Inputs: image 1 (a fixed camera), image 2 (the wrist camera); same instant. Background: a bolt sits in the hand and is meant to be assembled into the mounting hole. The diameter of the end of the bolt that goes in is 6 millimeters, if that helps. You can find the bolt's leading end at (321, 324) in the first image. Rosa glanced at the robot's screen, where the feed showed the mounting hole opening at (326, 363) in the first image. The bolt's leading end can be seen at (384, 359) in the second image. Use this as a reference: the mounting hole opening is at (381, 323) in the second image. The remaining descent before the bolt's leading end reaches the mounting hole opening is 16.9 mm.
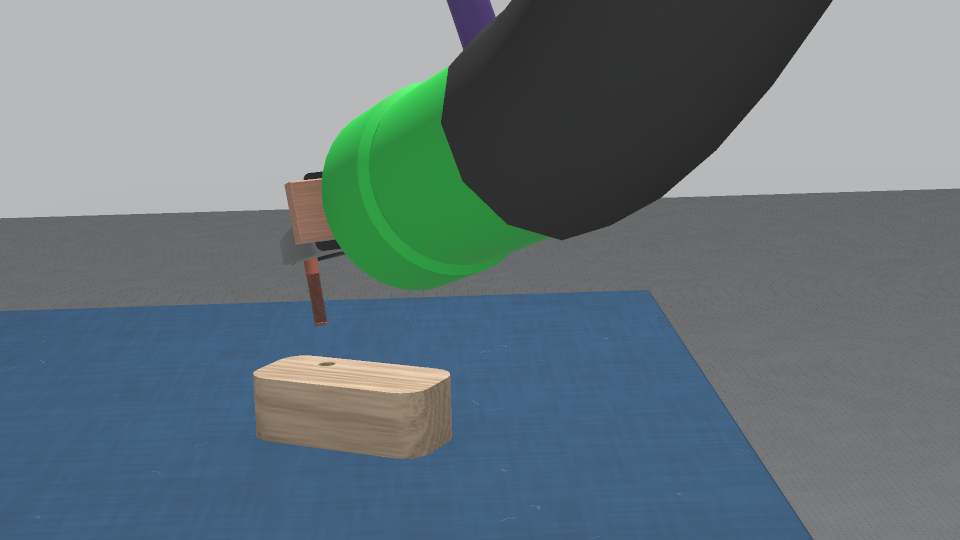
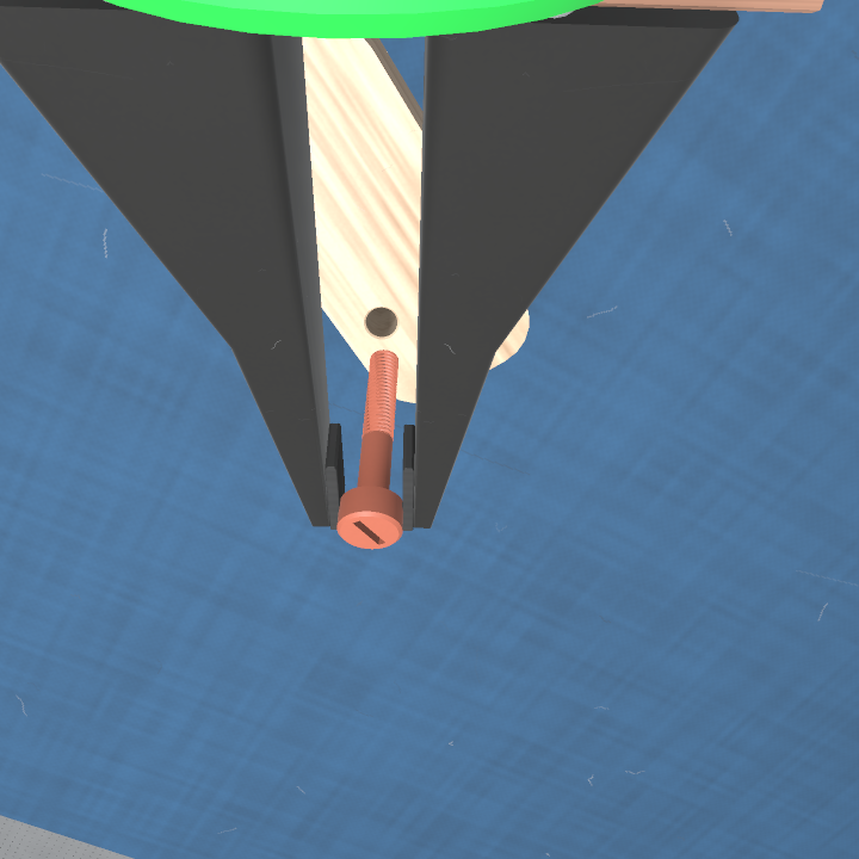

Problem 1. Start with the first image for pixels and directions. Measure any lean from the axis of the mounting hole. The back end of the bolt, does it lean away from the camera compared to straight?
Yes
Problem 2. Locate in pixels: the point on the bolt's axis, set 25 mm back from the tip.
(311, 266)
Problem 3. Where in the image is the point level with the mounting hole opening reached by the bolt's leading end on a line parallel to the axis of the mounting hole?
(323, 363)
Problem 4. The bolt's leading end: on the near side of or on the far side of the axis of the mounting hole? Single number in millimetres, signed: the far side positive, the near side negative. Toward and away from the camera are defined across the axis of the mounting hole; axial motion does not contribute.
0
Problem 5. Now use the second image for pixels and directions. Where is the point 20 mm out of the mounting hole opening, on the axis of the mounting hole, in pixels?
(377, 360)
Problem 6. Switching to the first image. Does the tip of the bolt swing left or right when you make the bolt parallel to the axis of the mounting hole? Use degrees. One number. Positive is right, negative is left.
-7
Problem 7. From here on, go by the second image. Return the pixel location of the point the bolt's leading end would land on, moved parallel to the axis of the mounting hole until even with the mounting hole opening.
(387, 327)
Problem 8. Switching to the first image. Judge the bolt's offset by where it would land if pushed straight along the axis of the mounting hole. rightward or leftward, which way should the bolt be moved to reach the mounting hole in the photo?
rightward
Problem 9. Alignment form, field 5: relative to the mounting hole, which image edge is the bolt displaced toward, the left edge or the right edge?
Left edge
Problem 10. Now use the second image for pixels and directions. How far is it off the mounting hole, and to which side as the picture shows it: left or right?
1 mm to the right
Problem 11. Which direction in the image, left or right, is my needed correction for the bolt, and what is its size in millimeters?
Left, 1 mm
